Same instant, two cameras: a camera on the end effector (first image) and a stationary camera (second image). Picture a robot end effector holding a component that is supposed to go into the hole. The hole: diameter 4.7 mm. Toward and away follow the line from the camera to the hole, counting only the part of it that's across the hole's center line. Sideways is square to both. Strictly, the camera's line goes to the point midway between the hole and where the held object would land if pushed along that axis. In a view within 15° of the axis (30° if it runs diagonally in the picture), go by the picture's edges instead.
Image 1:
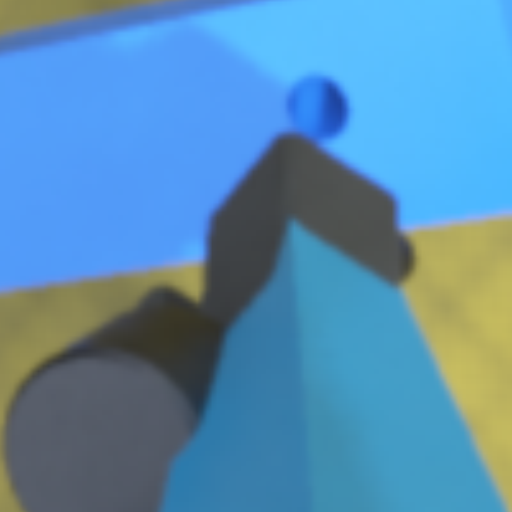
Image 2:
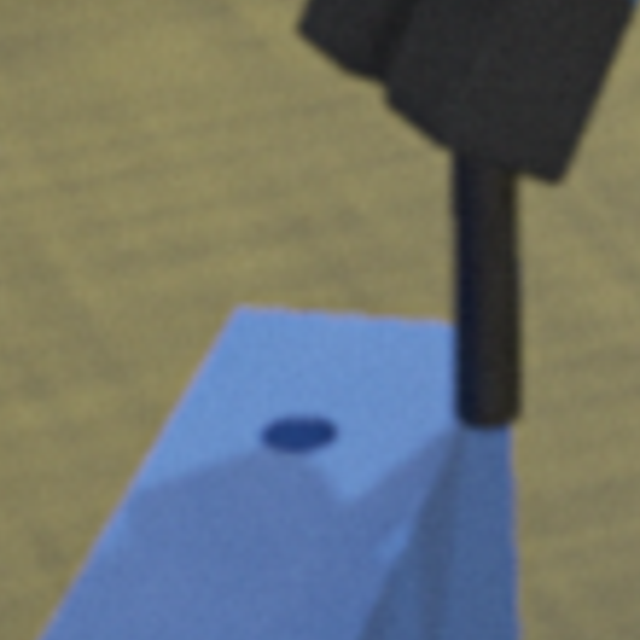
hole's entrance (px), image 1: (318, 108)
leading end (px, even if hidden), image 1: (389, 254)
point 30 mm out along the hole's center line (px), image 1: (93, 211)
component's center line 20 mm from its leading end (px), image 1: (280, 332)
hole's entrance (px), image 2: (299, 434)
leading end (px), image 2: (487, 421)
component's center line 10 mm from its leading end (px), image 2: (486, 256)
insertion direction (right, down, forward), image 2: [0.05, 0.95, 0.30]
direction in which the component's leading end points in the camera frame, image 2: [0.02, 0.98, 0.22]
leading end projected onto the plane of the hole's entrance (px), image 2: (487, 425)
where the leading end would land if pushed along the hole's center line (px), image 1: (390, 253)
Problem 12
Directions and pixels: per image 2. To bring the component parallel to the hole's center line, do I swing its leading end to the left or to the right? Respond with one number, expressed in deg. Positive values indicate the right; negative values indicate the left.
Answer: +2
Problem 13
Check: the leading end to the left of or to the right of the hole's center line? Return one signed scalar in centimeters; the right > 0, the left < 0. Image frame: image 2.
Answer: +1.08
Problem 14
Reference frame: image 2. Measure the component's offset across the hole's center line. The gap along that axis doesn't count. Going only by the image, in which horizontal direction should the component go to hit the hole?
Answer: Leftward
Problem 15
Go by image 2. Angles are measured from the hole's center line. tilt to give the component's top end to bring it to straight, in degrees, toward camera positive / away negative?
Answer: +5°
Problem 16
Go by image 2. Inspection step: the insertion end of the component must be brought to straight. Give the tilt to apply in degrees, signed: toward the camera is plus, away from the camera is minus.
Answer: -5°
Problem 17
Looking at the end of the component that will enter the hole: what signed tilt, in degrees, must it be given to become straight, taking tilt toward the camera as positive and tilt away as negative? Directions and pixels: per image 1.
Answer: 5°
